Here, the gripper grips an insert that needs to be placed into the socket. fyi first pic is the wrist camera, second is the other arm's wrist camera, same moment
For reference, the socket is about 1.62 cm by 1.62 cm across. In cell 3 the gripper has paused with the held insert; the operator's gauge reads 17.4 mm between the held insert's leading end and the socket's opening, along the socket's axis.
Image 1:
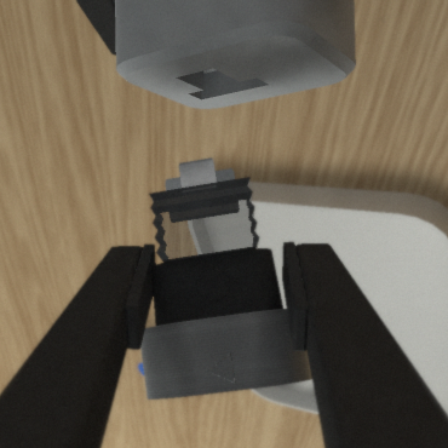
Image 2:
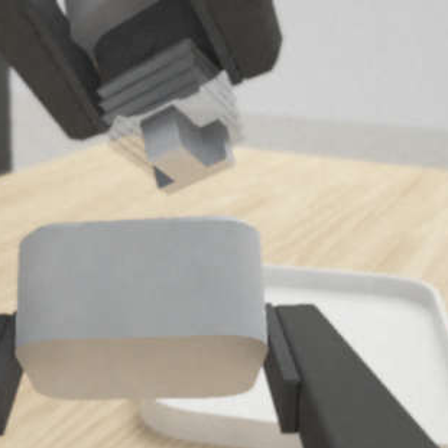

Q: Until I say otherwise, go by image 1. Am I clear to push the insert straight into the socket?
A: Not yet. Swing the insert's back end 7 degrees left and 5 degrees to the far side, pivoting on its tip. Turn it 28 degrees counterclockwise, as seen from its back end. Move the insert 3.8 mm right. Then push it straight in.
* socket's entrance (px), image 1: (215, 83)
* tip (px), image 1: (197, 169)
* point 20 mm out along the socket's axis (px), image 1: (216, 181)
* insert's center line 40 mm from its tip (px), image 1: (225, 366)
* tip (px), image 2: (183, 168)
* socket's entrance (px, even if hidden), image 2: (166, 260)
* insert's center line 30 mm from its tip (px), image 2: (155, 33)
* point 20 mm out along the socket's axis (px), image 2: (163, 161)
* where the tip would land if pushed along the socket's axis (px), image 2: (186, 256)
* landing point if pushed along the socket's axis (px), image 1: (196, 84)
